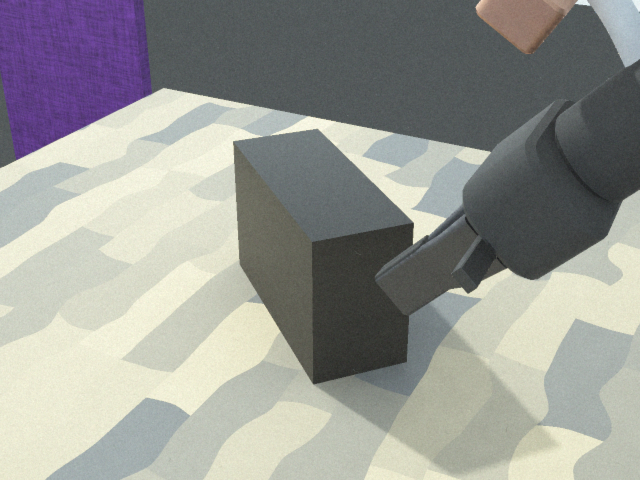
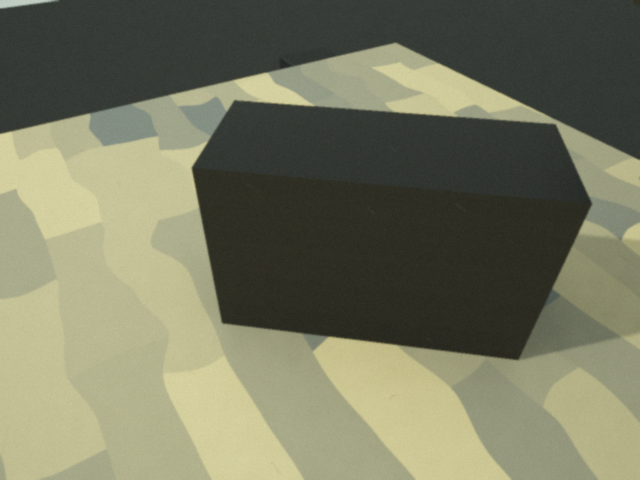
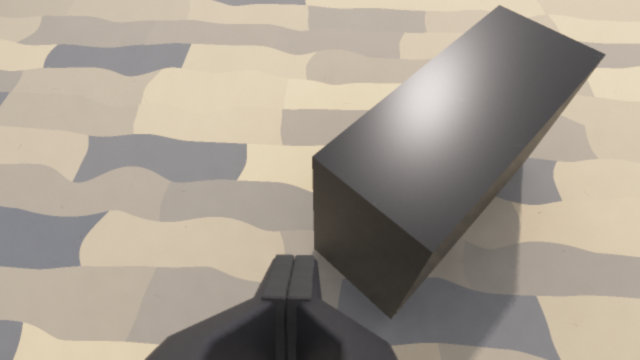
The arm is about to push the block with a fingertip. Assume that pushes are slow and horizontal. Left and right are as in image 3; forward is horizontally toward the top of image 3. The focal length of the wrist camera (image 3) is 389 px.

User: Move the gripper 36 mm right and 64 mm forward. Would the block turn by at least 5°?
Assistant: Yes.

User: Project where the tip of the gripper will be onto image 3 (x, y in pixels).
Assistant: (378, 151)

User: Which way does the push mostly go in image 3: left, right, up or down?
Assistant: up

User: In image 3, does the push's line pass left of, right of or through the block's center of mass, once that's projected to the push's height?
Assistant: Left of it

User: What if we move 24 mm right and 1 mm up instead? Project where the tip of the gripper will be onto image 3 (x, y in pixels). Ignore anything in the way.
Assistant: (361, 287)

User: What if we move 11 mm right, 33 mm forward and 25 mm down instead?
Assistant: (323, 236)

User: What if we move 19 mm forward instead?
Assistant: (296, 241)

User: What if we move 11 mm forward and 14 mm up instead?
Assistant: (293, 244)

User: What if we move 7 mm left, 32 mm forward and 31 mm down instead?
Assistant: (285, 243)

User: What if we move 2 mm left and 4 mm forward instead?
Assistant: (290, 276)
